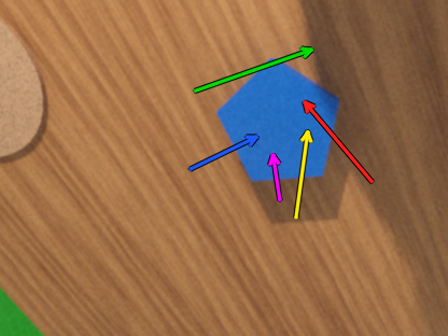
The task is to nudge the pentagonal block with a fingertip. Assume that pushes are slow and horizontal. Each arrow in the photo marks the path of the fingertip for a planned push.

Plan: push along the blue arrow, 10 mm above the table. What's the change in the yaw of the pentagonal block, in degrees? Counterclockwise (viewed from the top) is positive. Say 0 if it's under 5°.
0
